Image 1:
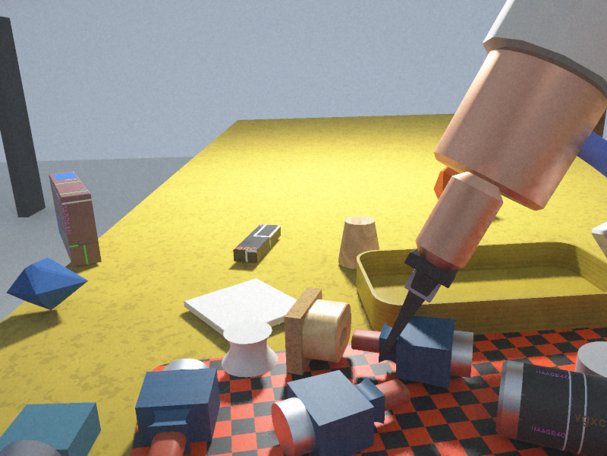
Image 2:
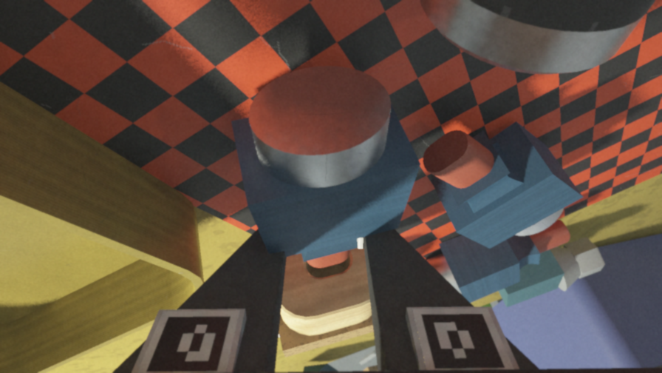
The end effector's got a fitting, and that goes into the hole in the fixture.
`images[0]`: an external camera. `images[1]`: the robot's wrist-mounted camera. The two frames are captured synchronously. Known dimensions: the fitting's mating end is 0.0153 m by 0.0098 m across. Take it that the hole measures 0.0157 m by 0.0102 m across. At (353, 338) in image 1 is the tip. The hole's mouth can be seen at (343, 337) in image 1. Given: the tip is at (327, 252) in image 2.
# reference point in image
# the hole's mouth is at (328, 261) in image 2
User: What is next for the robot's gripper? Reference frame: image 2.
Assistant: It's lined up and straight, so slide it straight in.

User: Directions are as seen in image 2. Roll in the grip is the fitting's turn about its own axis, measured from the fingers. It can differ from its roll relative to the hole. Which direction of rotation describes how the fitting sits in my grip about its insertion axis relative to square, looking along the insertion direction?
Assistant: Counterclockwise

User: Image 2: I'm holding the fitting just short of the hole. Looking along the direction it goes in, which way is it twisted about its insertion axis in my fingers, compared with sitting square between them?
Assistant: Counterclockwise
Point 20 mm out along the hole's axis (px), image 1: (375, 341)
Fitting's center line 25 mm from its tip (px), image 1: (395, 344)
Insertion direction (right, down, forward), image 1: [-0.95, -0.07, 0.31]
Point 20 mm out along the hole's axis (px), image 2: (327, 234)
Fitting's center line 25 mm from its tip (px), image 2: (325, 215)
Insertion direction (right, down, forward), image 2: [0.01, 0.55, 0.83]
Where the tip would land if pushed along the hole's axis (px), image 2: (328, 260)
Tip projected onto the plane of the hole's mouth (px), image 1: (343, 337)
